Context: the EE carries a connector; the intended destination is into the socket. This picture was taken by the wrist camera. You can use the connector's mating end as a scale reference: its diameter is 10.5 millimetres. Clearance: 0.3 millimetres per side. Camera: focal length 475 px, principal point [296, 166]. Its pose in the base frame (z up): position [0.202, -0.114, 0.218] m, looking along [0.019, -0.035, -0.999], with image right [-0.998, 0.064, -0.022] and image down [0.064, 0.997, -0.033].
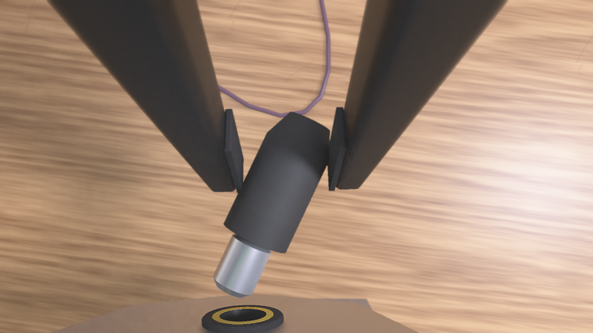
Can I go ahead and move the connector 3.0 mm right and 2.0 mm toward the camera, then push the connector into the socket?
No. Swing the connector's back end 26° left and 4° away from the camera, pivoting on its tip. Then make that move, and slide it straight in.
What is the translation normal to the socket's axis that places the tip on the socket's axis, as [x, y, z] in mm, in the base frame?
[-3.3, 0.2, 1.6]
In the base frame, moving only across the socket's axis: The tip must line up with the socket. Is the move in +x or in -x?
-x
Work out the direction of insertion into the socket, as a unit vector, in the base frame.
[0.05, 1.00, 0.00]
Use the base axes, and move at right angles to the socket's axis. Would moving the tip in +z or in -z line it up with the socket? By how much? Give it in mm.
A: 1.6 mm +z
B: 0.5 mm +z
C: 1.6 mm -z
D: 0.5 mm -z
A
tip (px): [230, 290]
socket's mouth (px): [243, 314]
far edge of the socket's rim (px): [242, 308]
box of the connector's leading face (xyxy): [216, 282, 243, 297]
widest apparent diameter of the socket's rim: 47 px
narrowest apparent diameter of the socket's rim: 13 px
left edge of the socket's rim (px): [219, 316]
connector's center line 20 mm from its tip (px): [265, 215]
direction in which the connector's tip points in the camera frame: [-0.43, 0.90, -0.02]
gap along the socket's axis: 5.5 mm
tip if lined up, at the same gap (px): [242, 291]
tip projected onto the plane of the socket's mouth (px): [230, 313]
